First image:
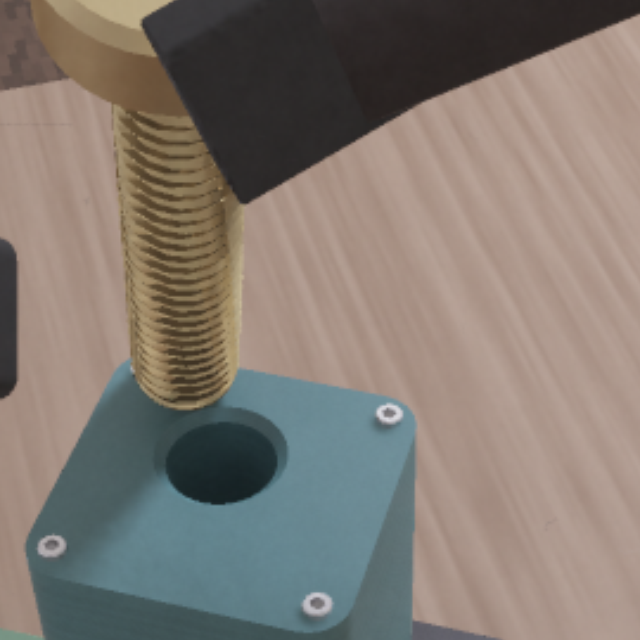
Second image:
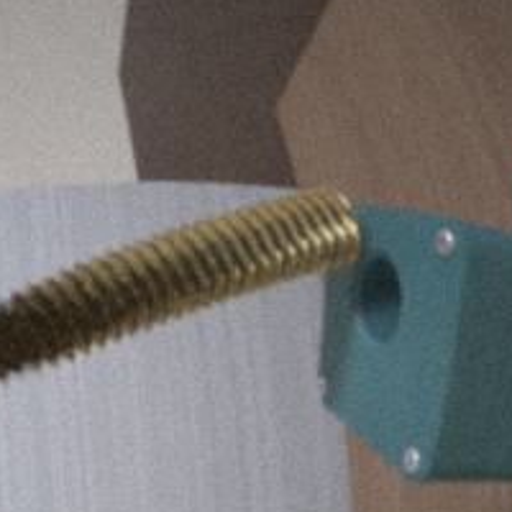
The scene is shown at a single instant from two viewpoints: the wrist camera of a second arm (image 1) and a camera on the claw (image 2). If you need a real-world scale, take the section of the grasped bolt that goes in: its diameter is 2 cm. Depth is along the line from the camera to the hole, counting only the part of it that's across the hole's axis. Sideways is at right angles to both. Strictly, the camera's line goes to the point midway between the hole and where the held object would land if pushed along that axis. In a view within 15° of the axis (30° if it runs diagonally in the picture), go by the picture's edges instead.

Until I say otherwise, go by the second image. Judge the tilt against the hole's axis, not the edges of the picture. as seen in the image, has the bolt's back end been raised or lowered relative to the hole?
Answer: it's been lowered.
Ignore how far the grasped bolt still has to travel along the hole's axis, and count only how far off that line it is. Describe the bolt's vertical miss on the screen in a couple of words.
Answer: Too far up
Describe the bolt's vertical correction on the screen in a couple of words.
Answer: Move it down
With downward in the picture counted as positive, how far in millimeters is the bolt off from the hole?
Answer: -17.0 mm
